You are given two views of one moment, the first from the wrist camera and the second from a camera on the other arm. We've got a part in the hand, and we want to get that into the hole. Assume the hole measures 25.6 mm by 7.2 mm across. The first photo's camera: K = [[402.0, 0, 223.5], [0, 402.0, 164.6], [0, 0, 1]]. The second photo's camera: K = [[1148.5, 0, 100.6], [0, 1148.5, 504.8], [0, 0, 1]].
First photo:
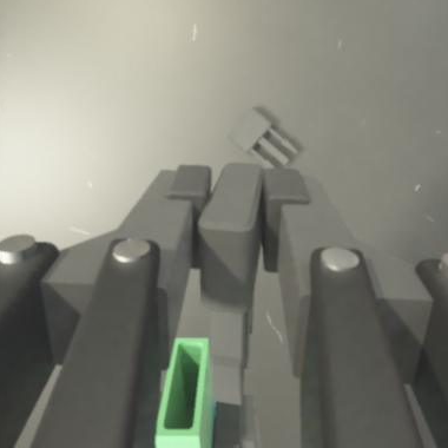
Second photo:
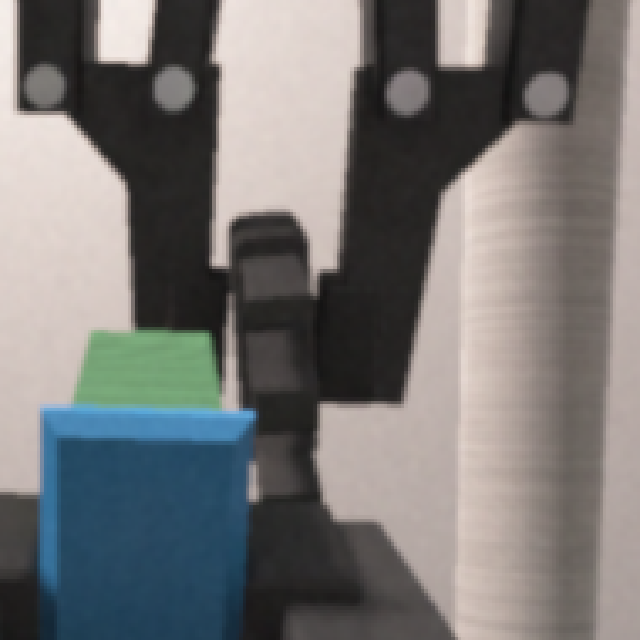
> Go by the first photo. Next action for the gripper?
Tilt the part's back end 3 degrees to the left, pivoting on its tip. Roll it 7 degrees anticlockwise, as seen from its back end. Move the part 12.8 mm to the left and 6.3 mm away from the viewer. Then push it straight in.
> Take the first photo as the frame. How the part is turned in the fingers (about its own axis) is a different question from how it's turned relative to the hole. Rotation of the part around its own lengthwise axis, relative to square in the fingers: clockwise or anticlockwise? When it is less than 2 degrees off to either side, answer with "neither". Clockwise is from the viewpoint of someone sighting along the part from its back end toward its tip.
clockwise
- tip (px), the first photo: x=234, y=360
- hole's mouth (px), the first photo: x=184, y=381
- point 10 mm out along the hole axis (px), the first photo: x=181, y=352
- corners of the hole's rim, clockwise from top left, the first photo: x=178, y=342, x=202, y=342, x=192, y=429, x=162, y=429
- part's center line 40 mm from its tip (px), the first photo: x=236, y=211
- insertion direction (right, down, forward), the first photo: [0.06, 0.92, 0.38]
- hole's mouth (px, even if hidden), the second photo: x=144, y=488
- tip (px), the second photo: x=285, y=410
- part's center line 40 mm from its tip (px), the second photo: x=270, y=328
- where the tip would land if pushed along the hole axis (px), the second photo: x=300, y=449
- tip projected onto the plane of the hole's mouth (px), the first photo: x=236, y=395
